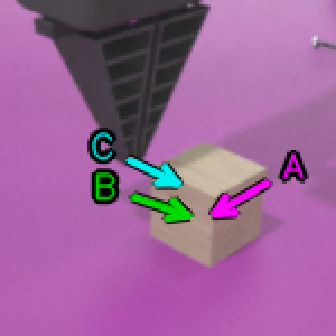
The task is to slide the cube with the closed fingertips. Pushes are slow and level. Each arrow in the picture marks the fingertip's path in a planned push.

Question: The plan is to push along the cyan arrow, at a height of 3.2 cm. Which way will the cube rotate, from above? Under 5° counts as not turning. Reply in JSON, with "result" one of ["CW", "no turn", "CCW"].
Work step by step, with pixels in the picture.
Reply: The push goes from [129, 160] to [177, 183].
In the picture, it goes mostly right.
The center of mass is at [207, 202]. Projected to the push's height, it's at [209, 176].
The push's line passes below the center of mass.
Pushing right, below the center of mass, turns it counterclockwise.
Answer: {"result": "CCW"}
